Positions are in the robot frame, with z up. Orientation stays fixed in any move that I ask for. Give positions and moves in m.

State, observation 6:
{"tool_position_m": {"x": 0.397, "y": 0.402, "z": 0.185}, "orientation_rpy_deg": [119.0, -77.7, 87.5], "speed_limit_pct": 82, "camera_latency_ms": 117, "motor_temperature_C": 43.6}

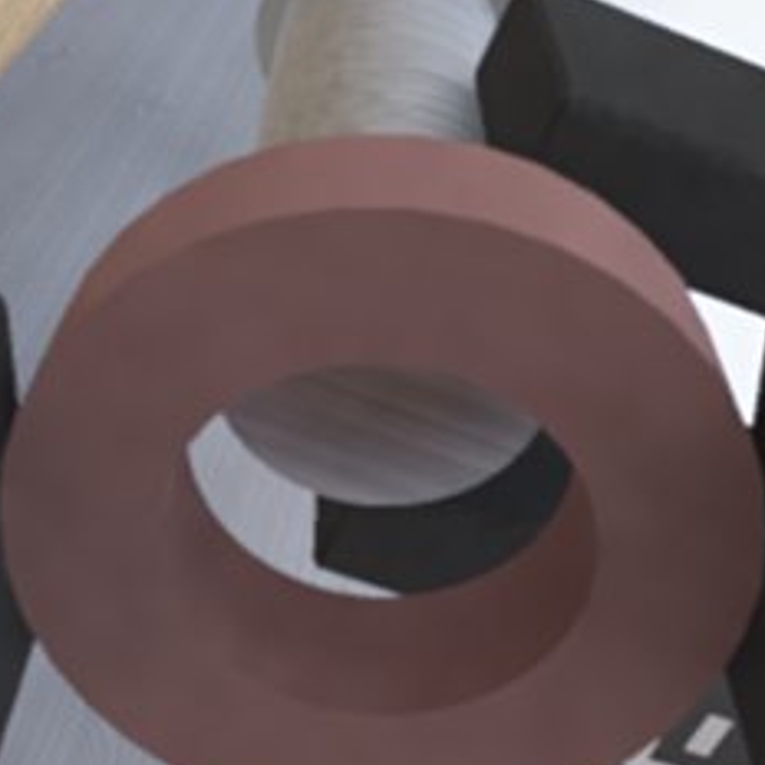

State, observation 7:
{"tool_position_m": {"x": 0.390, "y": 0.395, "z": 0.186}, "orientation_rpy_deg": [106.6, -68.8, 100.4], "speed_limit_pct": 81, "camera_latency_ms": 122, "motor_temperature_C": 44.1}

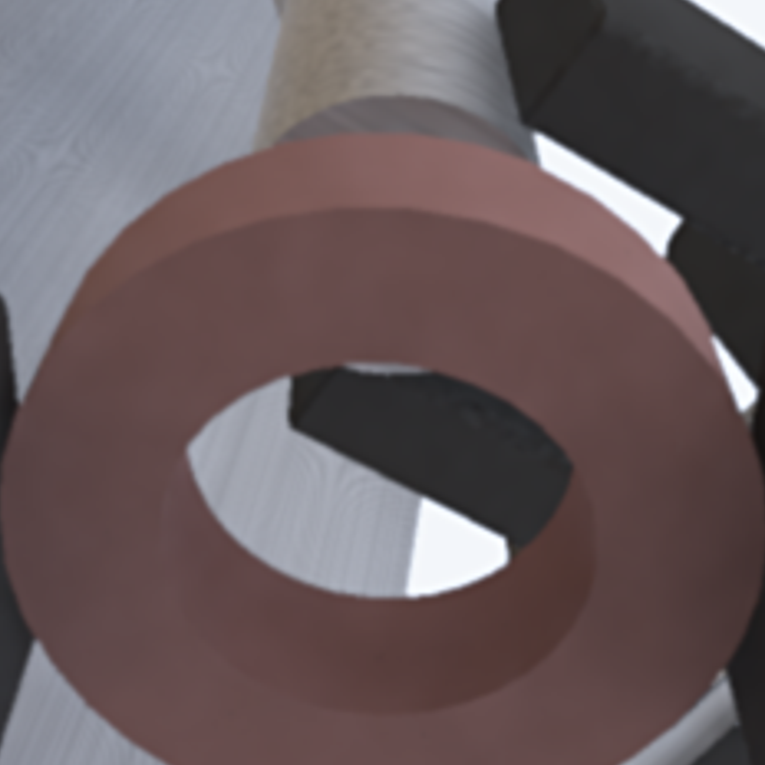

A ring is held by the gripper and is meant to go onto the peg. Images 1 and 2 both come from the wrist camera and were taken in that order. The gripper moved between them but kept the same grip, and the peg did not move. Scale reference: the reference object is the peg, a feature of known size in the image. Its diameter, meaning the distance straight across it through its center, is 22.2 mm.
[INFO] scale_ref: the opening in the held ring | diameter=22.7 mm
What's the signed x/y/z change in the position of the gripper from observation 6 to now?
{"x": -0.007, "y": -0.007, "z": 0.001}

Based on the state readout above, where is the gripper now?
{"x": 0.390, "y": 0.395, "z": 0.186}
